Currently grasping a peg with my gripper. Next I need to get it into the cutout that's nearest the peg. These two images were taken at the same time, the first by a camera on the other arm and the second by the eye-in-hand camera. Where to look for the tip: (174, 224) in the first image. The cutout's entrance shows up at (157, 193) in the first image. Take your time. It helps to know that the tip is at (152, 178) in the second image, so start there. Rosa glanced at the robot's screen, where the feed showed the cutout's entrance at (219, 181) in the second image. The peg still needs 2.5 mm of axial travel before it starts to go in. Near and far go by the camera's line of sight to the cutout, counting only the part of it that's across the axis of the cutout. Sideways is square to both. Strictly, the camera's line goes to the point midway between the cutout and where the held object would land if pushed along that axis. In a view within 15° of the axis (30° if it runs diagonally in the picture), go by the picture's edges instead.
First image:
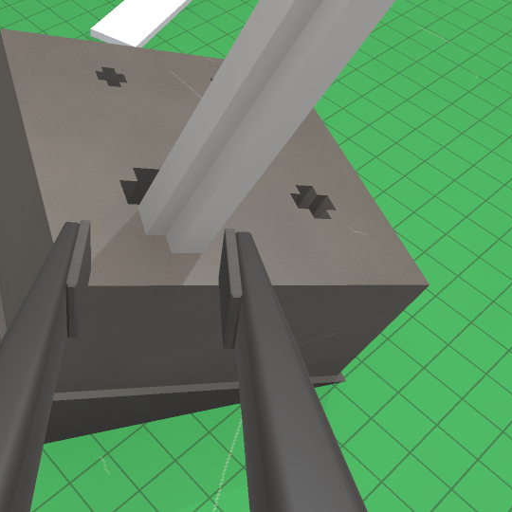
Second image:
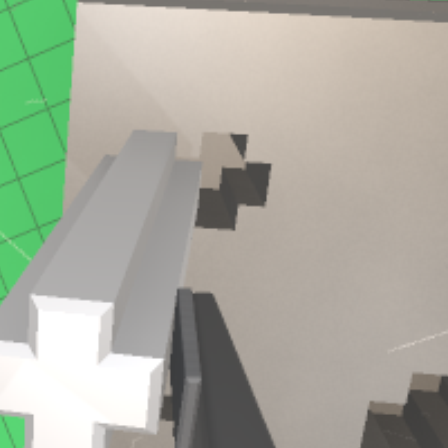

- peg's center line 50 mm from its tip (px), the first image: (275, 74)
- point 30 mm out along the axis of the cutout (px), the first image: (201, 104)
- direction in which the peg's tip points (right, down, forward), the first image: [-0.32, 0.56, 0.76]
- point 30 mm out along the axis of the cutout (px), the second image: (233, 219)
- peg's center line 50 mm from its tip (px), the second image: (124, 246)
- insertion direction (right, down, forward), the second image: [0.12, -0.36, 0.93]
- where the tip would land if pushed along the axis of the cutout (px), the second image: (151, 175)
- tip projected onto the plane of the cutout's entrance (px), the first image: (170, 231)
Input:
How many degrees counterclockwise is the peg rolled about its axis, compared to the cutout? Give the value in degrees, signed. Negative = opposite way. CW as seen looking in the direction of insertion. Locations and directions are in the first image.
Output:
1
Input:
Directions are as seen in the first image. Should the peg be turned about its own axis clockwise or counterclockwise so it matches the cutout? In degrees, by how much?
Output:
clockwise, 1°
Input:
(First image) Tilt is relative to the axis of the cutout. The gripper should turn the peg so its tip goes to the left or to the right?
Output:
So the tip goes to the right.
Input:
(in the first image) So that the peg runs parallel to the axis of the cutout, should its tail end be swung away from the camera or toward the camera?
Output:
away
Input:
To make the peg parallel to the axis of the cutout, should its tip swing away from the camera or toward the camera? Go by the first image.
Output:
toward
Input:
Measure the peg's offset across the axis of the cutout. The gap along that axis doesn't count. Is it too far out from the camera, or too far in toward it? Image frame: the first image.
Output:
Too far in toward the camera, 11.1 mm.
